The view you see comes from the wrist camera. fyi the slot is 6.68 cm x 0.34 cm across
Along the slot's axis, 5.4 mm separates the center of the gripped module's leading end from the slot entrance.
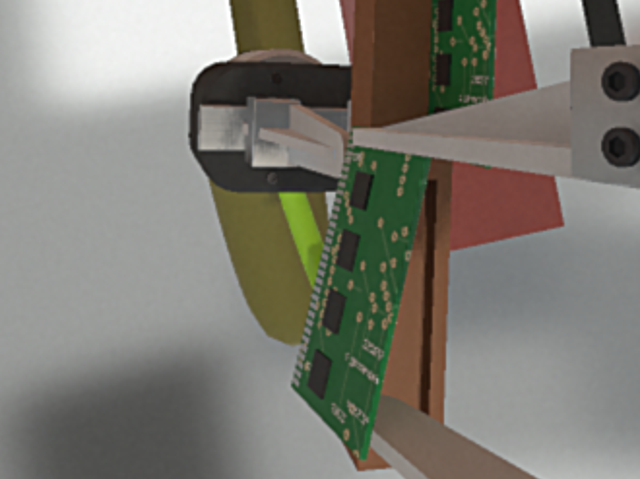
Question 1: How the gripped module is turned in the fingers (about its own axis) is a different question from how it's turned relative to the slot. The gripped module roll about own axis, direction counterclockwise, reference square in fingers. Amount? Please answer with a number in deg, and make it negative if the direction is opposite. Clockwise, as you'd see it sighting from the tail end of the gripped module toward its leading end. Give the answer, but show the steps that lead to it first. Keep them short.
Across its leading end, its midline runs from [294, 381] to [353, 130]
Square in the fingers, that would run from [322, 381] to [326, 127]
So it's rolled about 14° clockwise
So: -14
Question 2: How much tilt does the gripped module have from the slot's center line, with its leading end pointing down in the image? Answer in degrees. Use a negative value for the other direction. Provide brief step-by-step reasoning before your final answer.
Leading end at [324, 253]
30 mm back along its center line: [383, 284]
If it were straight, that would be at [362, 291]
The difference has a component of 5.1 px up in the image
At about 4.79 px/mm, that's 5.1 / 4.79 = 1.1 mm
Its tail end leans asin(1.1 / 30) = 2° that way, so its leading end points down in the image
So: 2
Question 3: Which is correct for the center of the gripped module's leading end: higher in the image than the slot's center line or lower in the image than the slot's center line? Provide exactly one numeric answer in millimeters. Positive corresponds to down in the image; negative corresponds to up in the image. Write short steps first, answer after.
Leading end at [324, 253], slot at [427, 304]
Gap along the axis ≈ 5.4 mm
Pushed straight in, it lands at [319, 247]
Its miss has a component of 64.7 px up in the image
Scale that way ≈ 3.82 px/mm
Offset = 64.7 / 3.82 = 16.9 mm
So: -16.9
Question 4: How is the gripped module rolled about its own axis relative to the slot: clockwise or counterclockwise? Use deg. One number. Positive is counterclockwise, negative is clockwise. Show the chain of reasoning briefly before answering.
Across its leading end, its midline runs from [294, 381] to [353, 130]
Matched to the slot, that would run from [321, 381] to [327, 127]
So it's rolled about 13° clockwise
So: -13
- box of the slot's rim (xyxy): [416, 178, 437, 430]
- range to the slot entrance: 20.1 cm
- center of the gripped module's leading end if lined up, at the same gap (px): [435, 311]
